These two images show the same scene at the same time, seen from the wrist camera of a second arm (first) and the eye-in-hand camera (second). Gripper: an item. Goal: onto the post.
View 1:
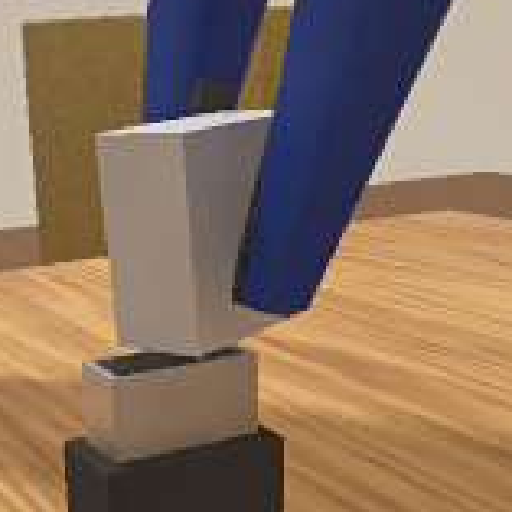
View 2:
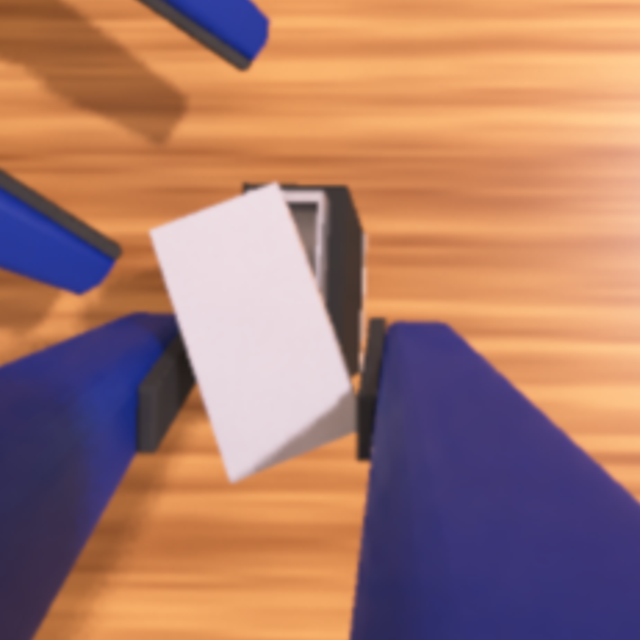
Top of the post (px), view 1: (169, 357)
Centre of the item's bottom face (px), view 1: (218, 327)
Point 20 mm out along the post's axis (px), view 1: (163, 210)
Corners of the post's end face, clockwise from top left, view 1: (80, 361), (220, 336), (257, 352), (111, 380)
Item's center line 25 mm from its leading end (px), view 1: (204, 143)
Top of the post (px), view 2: (281, 276)
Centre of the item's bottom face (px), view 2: (276, 339)
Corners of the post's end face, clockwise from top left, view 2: (248, 190), (323, 192), (315, 366), (237, 364)
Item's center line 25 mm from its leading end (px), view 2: (257, 328)
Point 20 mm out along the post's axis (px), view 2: (263, 266)
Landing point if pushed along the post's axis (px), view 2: (278, 339)
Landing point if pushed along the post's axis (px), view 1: (218, 347)

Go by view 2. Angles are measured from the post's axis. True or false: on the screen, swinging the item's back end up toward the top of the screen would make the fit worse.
True

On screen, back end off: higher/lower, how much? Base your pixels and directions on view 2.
Higher, 2.4°

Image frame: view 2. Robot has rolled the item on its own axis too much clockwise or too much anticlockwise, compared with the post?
anticlockwise

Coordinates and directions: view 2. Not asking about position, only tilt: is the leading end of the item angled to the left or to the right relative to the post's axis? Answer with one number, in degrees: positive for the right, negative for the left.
-1.6

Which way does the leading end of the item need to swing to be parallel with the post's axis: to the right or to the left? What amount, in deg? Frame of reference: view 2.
Right, 1.6°

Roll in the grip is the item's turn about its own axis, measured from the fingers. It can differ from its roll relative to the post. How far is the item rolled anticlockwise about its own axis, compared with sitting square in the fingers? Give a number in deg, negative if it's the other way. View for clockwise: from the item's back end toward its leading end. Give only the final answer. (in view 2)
23.0

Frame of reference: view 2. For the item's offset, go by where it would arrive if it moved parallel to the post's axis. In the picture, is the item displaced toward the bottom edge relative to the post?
Yes

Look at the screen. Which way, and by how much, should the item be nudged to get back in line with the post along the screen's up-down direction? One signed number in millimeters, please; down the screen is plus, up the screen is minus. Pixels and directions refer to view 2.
-7.9 mm

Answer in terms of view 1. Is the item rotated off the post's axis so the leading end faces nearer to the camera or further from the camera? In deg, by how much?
Nearer, 0.1°
